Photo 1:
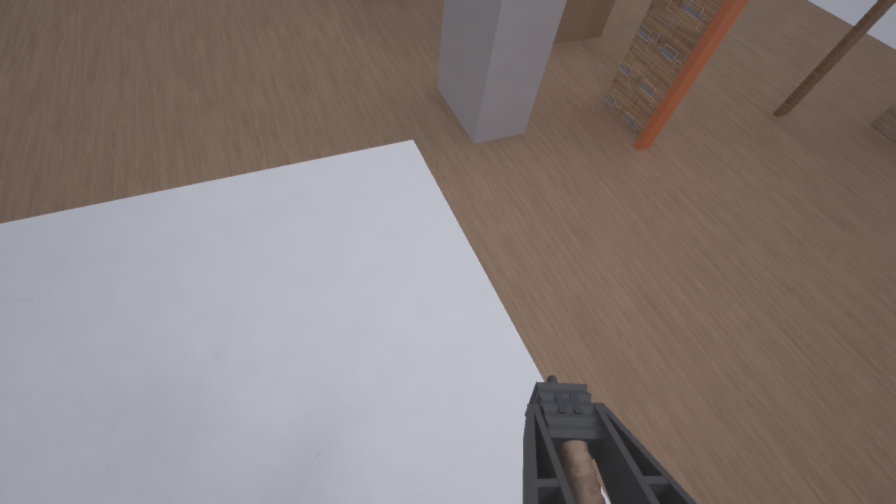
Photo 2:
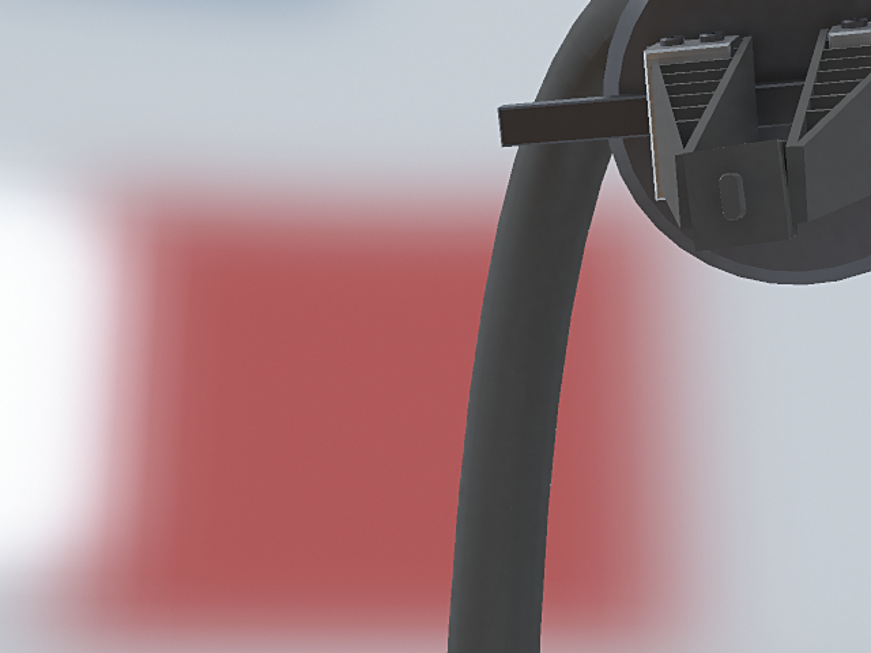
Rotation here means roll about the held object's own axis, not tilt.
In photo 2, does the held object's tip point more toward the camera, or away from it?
toward
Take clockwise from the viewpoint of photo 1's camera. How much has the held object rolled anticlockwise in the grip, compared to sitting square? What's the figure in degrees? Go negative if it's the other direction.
-4.6
